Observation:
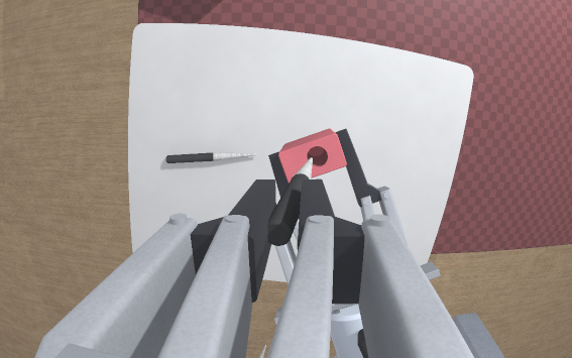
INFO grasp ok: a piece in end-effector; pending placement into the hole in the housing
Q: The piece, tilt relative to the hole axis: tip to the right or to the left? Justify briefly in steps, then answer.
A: Tip at [311, 159]
50 mm back along its center line: [300, 183]
If it were straight, that would be at [312, 175]
The difference has a component of 12.1 px to the left
At about 2.15 px/mm, that's 12.1 / 2.15 = 5.6 mm
Its tail end leans asin(5.6 / 50) = 6° that way, so its tip points to the right
=> right

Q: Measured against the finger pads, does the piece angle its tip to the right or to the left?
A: right

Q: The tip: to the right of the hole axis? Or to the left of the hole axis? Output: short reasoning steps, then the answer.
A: Tip at [311, 159], hole at [317, 156]
Gap along the axis ≈ 17.4 mm
Pushed straight in, it lands at [311, 155]
Its miss has a component of 6.3 px to the left
Scale that way ≈ 1.51 px/mm
Offset = 6.3 / 1.51 = 4.2 mm
=> left

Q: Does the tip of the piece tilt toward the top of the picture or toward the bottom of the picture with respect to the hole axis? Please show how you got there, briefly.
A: Tip at [311, 159]
50 mm back along its center line: [300, 183]
If it were straight, that would be at [312, 175]
The difference has a component of 8.7 px toward the bottom of the picture
At about 2.11 px/mm, that's 8.7 / 2.11 = 4.1 mm
Its tail end leans asin(4.1 / 50) = 5° that way, so its tip points toward the top of the picture
=> up
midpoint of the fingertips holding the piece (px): [289, 202]
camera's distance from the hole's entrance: 22.2 cm
